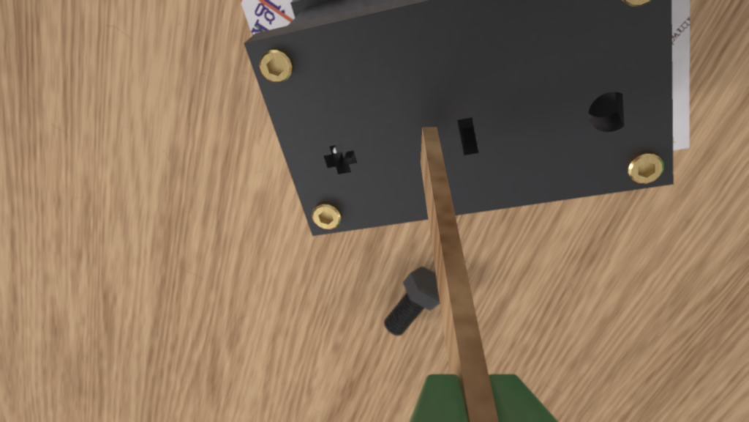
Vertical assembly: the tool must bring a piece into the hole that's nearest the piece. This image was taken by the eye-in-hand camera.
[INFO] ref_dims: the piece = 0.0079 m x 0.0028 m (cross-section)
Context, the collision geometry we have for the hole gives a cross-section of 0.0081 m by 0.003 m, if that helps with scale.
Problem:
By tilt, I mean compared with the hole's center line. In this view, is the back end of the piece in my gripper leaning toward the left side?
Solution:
No
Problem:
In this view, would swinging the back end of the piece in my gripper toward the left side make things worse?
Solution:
No
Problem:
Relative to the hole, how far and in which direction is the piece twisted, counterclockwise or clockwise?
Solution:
It's twisted 14° clockwise.
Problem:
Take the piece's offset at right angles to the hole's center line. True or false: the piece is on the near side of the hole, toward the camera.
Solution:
True
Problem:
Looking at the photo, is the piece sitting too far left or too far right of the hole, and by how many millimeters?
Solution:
Too far left, 7.8 mm
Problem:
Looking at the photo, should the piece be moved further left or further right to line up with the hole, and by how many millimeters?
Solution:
Further right, 7.8 mm
